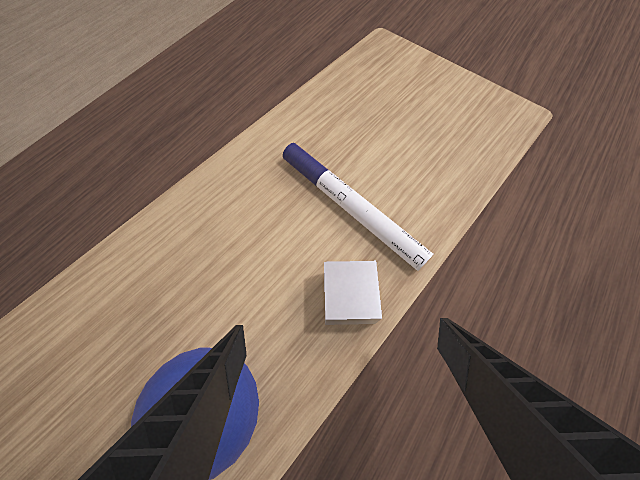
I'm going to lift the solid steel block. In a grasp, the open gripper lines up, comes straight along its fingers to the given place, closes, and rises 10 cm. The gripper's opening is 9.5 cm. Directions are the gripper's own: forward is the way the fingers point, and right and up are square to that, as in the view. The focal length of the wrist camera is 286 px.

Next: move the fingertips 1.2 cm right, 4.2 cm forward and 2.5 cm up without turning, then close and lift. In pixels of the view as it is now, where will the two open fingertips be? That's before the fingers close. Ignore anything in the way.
[277, 261] and [433, 256]

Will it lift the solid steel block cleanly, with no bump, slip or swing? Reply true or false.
false

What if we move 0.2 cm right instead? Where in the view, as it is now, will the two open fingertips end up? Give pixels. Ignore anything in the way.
[248, 340] and [441, 333]

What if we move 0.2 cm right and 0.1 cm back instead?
[248, 341] and [443, 335]

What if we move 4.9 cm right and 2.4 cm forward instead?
[340, 311] and [505, 305]

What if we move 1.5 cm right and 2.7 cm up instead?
[271, 289] and [475, 282]

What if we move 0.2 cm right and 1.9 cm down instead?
[253, 373] and [439, 366]

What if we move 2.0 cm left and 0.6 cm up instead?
[202, 330] and [399, 323]

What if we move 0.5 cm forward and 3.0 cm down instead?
[252, 382] and [430, 376]

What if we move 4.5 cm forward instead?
[261, 297] and [409, 292]
